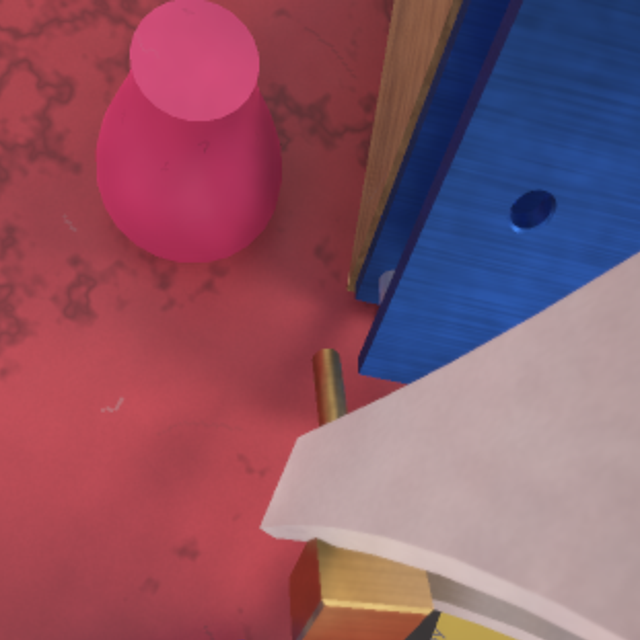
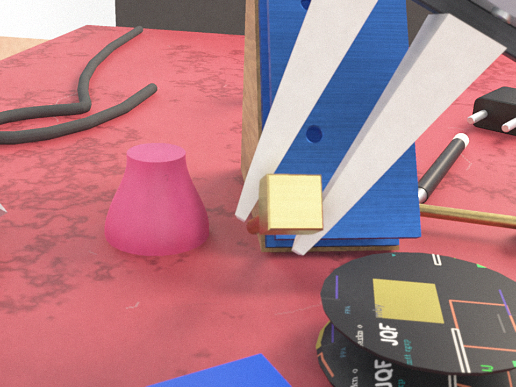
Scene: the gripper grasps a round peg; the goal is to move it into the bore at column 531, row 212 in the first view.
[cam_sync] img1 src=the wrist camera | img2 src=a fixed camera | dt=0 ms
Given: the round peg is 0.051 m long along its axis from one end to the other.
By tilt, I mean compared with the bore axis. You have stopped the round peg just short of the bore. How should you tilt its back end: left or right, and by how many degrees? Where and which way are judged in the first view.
Left, 4.1°
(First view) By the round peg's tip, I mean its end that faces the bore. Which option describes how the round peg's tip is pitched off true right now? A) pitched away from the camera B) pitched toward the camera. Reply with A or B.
B
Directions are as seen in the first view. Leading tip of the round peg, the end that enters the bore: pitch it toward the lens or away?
Away
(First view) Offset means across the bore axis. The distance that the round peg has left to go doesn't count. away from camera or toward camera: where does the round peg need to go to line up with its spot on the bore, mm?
toward camera, 16 mm
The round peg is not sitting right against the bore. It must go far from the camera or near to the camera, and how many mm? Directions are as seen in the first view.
Near to the camera, by 16 mm.
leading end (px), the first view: [326, 358]
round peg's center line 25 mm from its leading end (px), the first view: [339, 470]
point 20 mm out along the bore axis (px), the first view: [564, 295]
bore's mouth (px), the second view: [314, 134]
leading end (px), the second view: [253, 227]
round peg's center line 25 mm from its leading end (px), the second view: [271, 216]
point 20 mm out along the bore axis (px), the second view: [327, 116]
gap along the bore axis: 2 mm
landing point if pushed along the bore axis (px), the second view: [253, 227]
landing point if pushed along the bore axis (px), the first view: [326, 351]
